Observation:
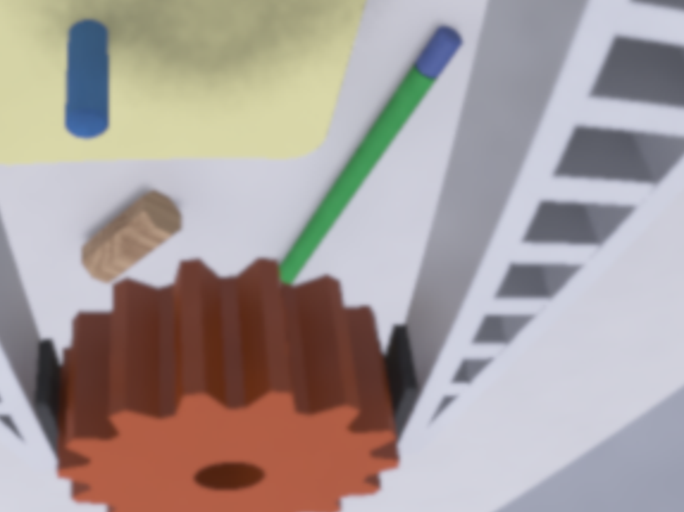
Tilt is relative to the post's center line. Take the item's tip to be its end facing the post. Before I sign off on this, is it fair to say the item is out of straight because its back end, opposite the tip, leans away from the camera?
No
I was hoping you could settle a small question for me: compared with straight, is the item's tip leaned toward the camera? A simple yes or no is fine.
No
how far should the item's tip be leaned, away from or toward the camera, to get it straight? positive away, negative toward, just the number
-4°
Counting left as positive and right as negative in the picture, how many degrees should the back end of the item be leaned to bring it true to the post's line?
-3°
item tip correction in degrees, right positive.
-3
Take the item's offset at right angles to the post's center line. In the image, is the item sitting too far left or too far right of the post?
Right
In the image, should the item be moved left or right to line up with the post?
Left
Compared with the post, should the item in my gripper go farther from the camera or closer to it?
It should go farther from the camera.
